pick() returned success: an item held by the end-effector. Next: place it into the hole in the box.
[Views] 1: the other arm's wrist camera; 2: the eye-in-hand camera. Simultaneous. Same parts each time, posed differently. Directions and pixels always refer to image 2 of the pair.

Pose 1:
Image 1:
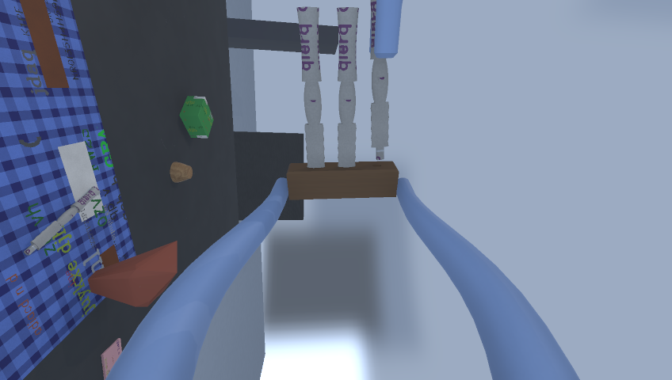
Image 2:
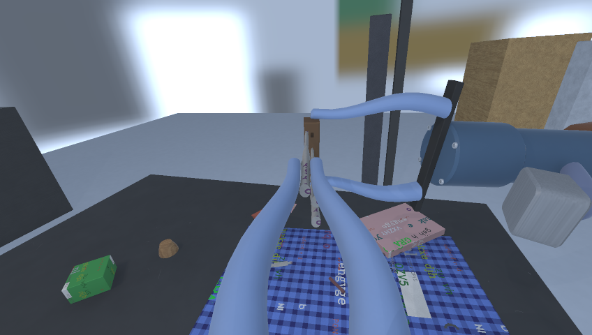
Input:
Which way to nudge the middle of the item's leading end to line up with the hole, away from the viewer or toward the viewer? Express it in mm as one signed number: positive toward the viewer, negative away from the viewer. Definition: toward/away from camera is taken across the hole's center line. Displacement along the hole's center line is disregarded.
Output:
-2.6

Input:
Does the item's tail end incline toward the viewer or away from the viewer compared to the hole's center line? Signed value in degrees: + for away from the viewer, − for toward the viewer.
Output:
3

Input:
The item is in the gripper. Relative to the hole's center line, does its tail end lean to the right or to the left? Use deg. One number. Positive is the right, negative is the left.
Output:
-2
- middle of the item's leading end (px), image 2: (306, 133)
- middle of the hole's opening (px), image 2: (312, 135)
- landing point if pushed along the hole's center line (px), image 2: (306, 132)

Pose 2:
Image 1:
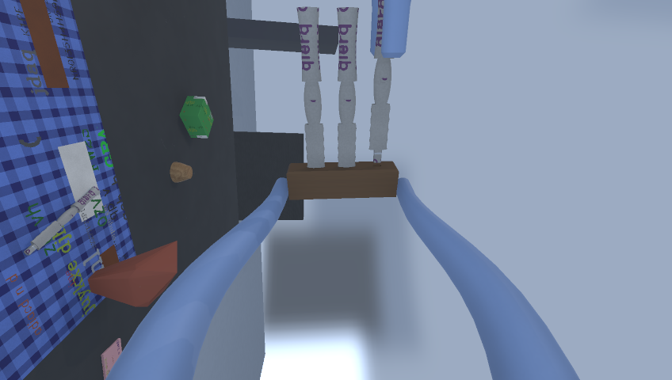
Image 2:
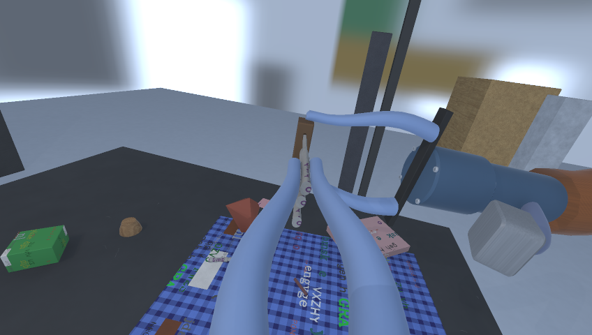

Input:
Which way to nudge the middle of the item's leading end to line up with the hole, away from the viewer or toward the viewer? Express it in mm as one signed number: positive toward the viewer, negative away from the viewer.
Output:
0.0

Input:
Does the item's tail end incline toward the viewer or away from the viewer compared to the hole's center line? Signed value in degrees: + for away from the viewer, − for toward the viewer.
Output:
0

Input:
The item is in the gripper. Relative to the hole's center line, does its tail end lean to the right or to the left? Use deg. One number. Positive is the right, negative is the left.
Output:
0
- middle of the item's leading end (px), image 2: (304, 136)
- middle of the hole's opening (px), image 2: (304, 135)
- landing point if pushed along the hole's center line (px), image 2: (304, 135)

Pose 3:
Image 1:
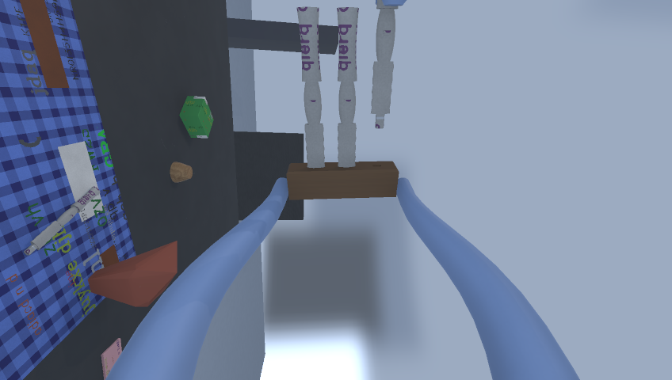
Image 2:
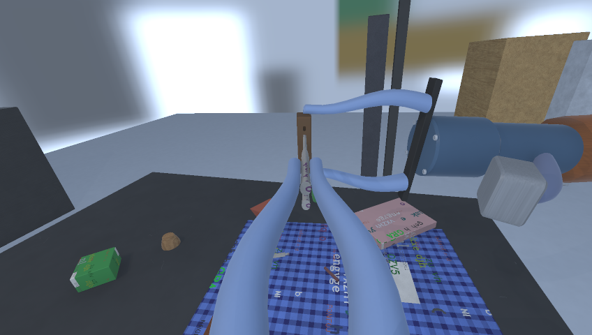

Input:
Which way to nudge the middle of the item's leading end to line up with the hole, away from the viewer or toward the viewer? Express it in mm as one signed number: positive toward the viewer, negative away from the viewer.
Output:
0.0

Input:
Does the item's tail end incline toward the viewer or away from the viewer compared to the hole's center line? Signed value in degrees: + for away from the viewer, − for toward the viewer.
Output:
0

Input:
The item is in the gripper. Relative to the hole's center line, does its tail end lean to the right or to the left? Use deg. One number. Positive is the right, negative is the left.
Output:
0
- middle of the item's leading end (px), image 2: (304, 136)
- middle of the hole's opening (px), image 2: (304, 128)
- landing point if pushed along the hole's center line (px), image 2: (304, 128)

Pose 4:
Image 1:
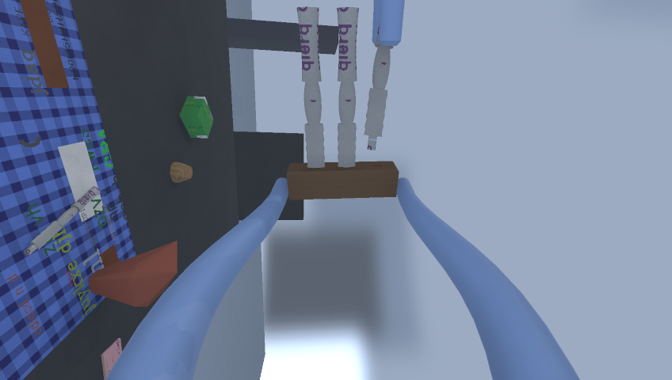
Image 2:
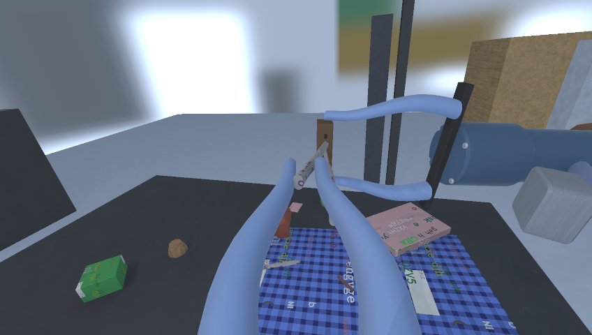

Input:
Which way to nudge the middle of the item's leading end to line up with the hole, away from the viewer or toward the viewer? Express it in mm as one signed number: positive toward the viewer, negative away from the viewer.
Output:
3.5

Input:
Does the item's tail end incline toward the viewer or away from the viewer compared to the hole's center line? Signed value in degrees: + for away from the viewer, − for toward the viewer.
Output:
-11

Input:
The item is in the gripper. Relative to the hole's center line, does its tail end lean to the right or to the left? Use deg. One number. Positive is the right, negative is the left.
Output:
-15
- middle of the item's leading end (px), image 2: (326, 144)
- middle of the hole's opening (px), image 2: (325, 136)
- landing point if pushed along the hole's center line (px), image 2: (326, 140)
